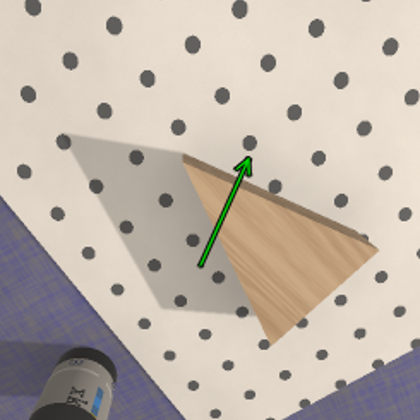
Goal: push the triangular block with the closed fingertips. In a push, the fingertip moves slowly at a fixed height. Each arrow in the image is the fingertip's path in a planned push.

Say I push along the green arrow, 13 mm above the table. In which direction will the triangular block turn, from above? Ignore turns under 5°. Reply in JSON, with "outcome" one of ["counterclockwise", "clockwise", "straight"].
{"outcome": "clockwise"}
